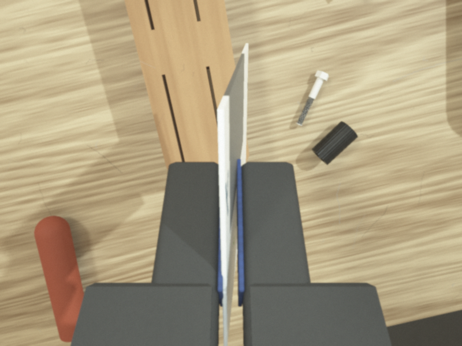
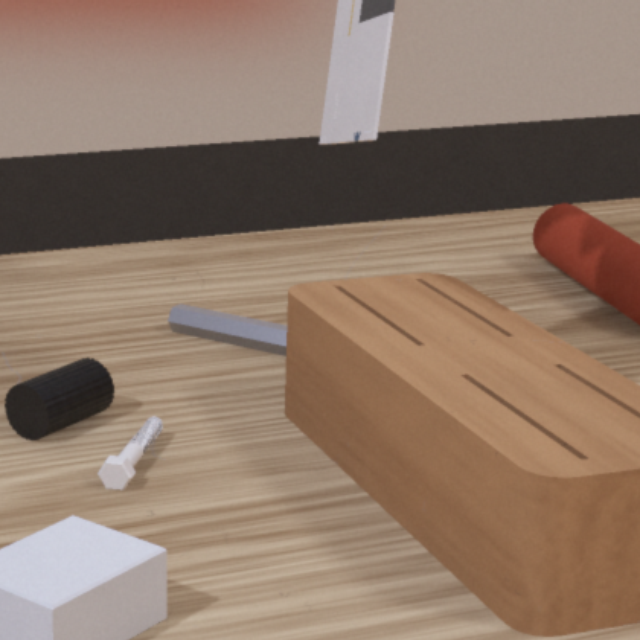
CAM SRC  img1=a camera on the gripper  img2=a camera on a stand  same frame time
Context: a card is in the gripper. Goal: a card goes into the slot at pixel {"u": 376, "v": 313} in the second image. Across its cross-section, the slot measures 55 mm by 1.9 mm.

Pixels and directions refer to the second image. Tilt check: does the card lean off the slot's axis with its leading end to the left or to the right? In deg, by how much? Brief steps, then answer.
Leading end at (345, 142)
30 mm back along its center line: (362, 18)
If it were straight, that would be at (351, 17)
The difference has a component of 11.1 px to the right
At about 4.14 px/mm, that's 11.1 / 4.14 = 2.7 mm
Its rear end leans asin(2.7 / 30) = 5° that way, so its leading end points to the left
Final answer: 5° left

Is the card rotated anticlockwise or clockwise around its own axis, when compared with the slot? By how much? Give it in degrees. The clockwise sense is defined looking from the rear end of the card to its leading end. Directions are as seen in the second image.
10° clockwise

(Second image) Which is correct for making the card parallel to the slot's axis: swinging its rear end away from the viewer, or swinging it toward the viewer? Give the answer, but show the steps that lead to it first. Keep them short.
If it were straight, the card would be seen about 79° from end-on
It's seen about 93° from end-on
Its rear end leans 93 - 79 = 14° away from the viewer, so its leading end points toward the viewer
Final answer: toward

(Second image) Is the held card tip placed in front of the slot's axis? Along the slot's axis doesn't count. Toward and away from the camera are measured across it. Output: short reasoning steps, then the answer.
Leading end at (345, 142), slot at (376, 313)
Gap along the axis ≈ 46.6 mm
Pushed straight in, it lands at (338, 322)
Its miss has a component of 10.5 px toward the viewer
Scale that way ≈ 1.14 px/mm
Offset = 10.5 / 1.14 = 9.2 mm
Final answer: yes
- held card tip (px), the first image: (245, 111)
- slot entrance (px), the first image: (216, 115)
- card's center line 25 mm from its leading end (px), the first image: (242, 132)
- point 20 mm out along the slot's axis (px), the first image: (217, 119)
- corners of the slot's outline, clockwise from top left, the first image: (205, 67), (209, 66), (226, 160), (223, 160)
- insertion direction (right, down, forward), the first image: [-0.06, -0.28, 0.96]
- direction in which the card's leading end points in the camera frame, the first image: [0.09, -0.48, 0.87]
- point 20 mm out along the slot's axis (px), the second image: (380, 239)
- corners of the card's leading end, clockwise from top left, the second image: (320, 144), (371, 140), (374, 140), (323, 144)
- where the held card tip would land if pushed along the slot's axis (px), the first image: (237, 104)

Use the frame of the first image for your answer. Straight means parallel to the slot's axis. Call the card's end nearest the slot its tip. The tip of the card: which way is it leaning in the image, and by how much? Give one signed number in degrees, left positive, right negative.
-8°

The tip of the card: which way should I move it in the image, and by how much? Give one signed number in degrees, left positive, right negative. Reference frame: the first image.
8°

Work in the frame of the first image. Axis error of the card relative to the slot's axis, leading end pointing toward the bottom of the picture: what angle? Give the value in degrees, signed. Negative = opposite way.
-12

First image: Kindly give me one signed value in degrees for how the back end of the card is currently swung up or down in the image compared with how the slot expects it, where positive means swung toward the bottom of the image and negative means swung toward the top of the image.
+12°
